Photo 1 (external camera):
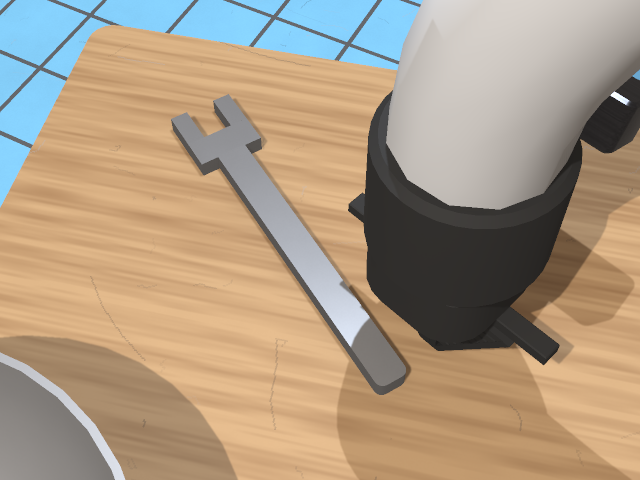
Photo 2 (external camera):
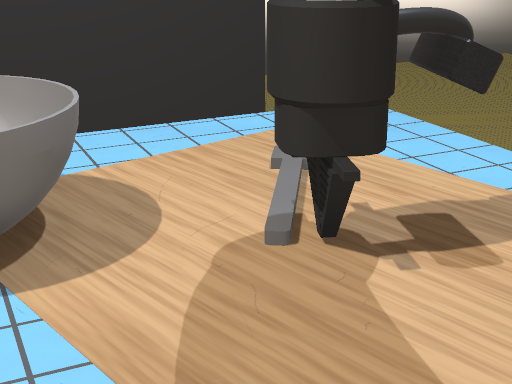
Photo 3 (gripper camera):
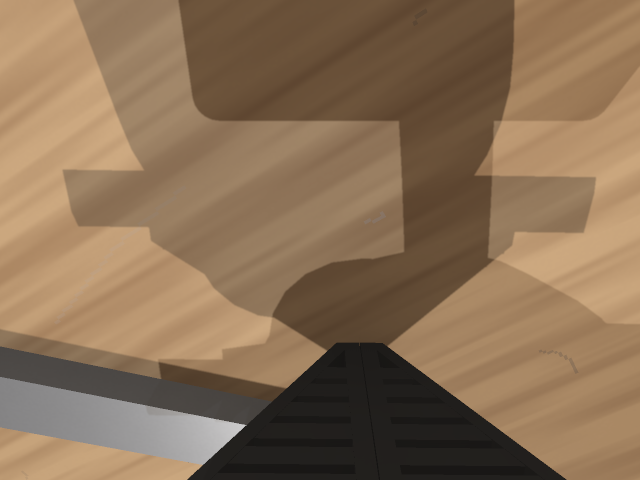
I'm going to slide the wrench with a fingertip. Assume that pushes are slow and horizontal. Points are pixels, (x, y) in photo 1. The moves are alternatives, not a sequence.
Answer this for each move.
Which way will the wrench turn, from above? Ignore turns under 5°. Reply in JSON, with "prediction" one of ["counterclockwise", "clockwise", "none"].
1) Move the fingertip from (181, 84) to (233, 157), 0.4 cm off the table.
{"prediction": "none"}
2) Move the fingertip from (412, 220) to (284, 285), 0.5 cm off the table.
{"prediction": "clockwise"}
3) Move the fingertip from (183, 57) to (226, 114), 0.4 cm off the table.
{"prediction": "none"}
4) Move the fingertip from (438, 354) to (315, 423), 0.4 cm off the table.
{"prediction": "clockwise"}
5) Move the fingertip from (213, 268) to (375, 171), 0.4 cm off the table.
{"prediction": "counterclockwise"}
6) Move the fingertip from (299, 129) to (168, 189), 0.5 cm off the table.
{"prediction": "counterclockwise"}
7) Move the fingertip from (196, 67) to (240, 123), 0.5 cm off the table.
{"prediction": "none"}
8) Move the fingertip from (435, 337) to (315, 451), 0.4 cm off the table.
{"prediction": "clockwise"}
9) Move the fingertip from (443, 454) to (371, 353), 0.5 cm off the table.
{"prediction": "none"}
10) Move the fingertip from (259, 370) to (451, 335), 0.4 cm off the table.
{"prediction": "counterclockwise"}
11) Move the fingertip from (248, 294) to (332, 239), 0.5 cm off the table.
{"prediction": "counterclockwise"}
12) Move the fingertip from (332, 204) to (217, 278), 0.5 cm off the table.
{"prediction": "clockwise"}
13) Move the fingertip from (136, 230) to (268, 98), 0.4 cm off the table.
{"prediction": "clockwise"}
